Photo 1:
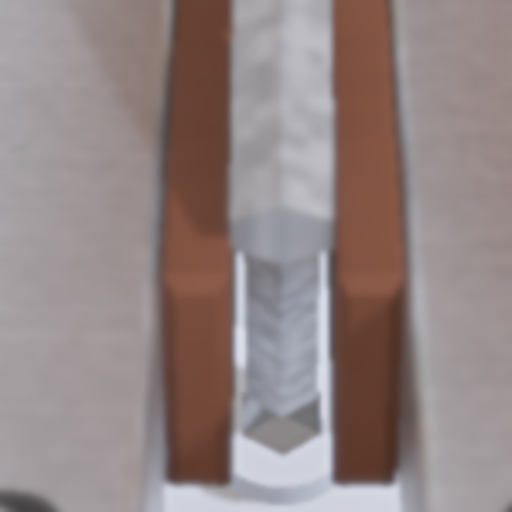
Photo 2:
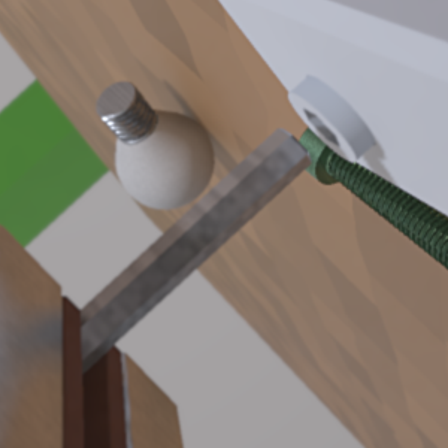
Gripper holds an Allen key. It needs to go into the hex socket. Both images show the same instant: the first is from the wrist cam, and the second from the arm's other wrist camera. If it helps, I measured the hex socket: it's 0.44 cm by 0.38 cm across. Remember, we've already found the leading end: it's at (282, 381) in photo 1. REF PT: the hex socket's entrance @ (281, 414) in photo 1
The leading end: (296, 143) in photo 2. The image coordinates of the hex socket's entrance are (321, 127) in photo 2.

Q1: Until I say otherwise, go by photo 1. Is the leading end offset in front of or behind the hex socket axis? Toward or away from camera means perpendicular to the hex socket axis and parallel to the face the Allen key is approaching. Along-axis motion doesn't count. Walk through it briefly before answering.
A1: Photo 1: leading end at (282, 381), hex socket at (281, 414)
Photo 2: leading end at (296, 143), hex socket at (321, 127)
Let g be the gap along the axis, d the offset away from photo 1's camera, and s the offset to the right in photo 1
s ≈ 0.0 mm
In photo 1 it looks 1.5 mm out along the axis: 0.43 g + 0.9 d = 1.5
In photo 2 it looks 2.3 mm out along the axis: 0.98 g + 0.16 d - 0.11 s = 2.3
Solving: g = 2.3 mm, d = 0.6 mm
So: Behind
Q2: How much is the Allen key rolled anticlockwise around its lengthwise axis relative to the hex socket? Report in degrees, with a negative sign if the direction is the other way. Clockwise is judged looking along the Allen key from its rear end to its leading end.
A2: -2
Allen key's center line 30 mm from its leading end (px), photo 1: (282, 33)
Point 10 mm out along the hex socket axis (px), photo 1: (281, 317)
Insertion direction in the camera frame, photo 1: [0.00, 0.59, 0.81]
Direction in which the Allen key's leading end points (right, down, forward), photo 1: [0.00, 0.59, 0.81]
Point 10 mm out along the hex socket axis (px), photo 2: (229, 211)
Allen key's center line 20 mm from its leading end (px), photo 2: (113, 311)
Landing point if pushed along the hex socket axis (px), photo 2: (317, 125)
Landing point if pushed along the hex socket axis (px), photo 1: (282, 402)
